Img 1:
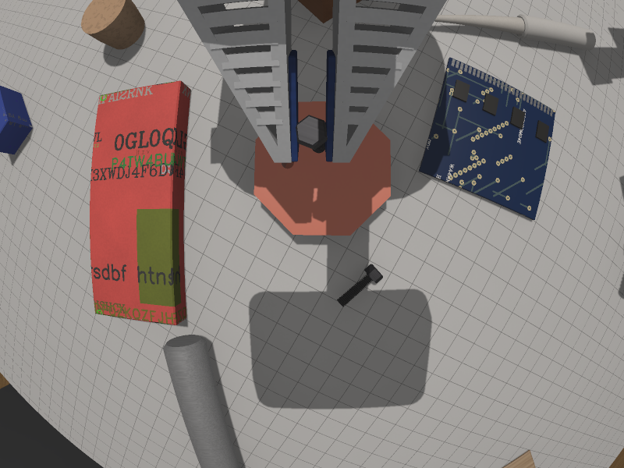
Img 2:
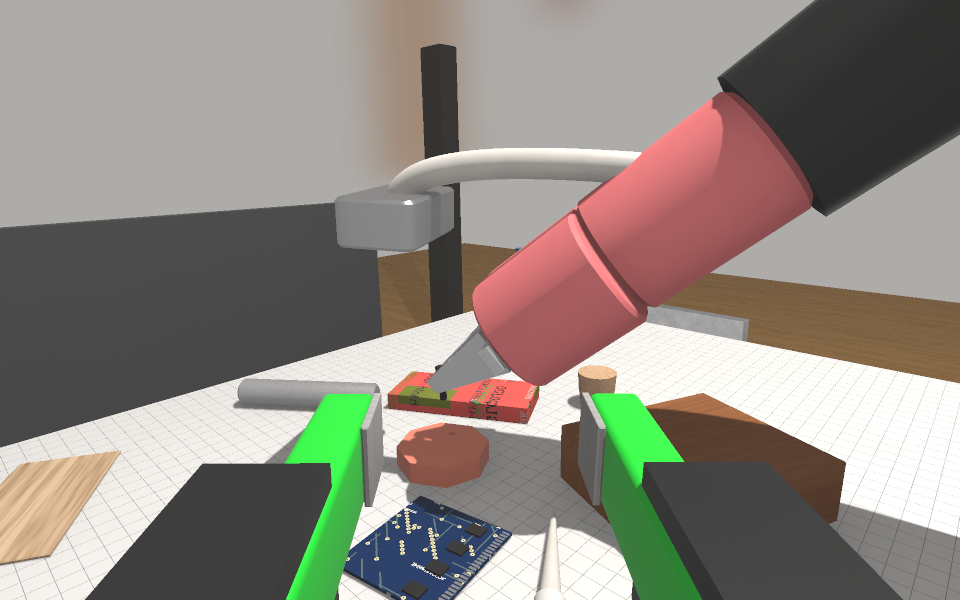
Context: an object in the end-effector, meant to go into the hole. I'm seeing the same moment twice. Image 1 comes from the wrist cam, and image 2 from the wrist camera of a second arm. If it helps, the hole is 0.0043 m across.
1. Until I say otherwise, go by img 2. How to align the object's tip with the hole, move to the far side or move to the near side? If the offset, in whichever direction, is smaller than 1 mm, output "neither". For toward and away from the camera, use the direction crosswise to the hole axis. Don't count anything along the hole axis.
far side
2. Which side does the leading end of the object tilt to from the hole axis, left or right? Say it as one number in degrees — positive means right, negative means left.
1
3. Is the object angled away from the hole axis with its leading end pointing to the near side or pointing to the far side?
near side
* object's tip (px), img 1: [318, 146]
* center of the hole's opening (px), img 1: [287, 162]
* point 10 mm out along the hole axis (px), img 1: [283, 157]
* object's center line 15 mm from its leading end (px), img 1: [312, 134]
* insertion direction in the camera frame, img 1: [0.05, -0.05, 1.00]
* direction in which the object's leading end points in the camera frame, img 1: [0.11, -0.09, 0.99]
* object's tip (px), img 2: [443, 399]
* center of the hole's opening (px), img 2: [452, 433]
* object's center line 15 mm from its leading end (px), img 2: [441, 372]
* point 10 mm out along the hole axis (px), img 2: [451, 417]
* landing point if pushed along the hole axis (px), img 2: [445, 443]
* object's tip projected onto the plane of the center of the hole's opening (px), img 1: [321, 162]
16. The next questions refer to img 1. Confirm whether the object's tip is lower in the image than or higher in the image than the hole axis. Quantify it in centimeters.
lower, 0.03 cm
